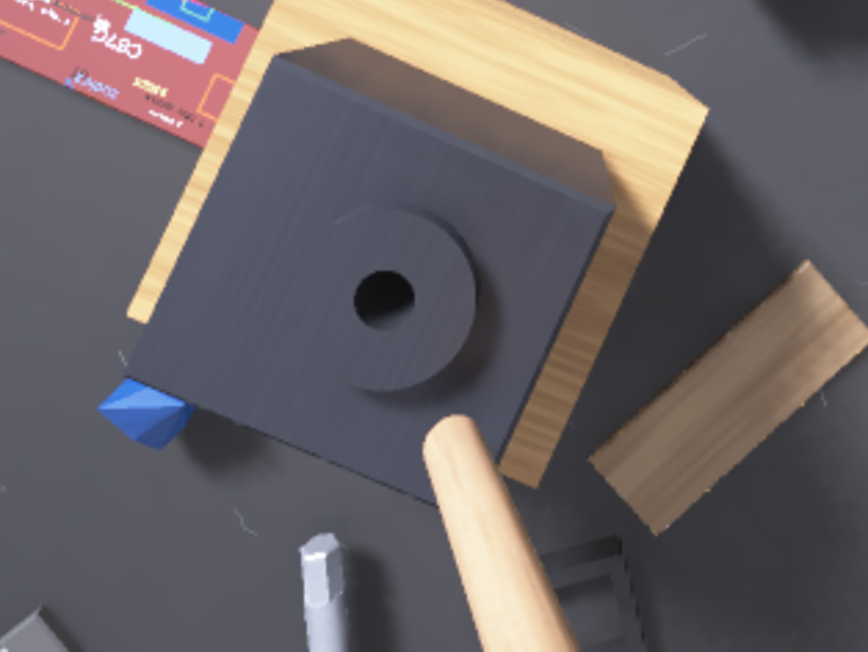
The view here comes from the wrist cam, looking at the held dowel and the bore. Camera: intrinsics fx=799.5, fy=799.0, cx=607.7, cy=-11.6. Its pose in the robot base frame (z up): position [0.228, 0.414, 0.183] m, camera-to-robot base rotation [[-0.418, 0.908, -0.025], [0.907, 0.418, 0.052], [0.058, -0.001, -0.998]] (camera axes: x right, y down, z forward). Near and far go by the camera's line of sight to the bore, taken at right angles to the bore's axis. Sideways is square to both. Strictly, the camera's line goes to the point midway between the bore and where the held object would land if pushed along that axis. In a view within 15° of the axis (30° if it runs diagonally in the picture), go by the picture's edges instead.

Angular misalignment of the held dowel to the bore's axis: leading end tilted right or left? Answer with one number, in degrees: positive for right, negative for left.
-18
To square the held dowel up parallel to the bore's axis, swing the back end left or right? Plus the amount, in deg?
Left, 18°
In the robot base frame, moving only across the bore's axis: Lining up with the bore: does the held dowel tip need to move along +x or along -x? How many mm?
-x, 10.6 mm
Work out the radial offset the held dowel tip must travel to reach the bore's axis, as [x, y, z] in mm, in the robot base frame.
[-10.6, -13.8, 0.0]
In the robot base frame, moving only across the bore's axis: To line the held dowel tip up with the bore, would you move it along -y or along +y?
-y
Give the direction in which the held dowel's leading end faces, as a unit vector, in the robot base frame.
[0.13, -0.30, -0.94]
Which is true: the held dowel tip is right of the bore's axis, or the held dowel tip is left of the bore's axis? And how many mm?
Right, 13.0 mm
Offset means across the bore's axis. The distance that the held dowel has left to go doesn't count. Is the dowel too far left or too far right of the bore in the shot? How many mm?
Right, 13.0 mm
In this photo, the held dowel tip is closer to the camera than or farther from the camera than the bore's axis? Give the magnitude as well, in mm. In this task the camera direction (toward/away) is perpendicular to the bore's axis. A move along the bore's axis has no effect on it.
Farther, 11.6 mm
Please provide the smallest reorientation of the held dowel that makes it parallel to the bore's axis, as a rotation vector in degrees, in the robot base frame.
[17, 8, 0]
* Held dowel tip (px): (453, 445)
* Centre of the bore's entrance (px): (384, 300)
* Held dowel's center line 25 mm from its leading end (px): (514, 604)
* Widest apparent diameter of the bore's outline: 61 px
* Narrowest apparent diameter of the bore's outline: 59 px
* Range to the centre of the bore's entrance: 10.2 cm
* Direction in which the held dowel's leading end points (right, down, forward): [-0.38, 0.00, 0.92]
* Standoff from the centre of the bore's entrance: 2.6 mm
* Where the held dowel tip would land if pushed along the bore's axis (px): (456, 432)
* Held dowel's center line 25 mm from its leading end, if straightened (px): (411, 621)
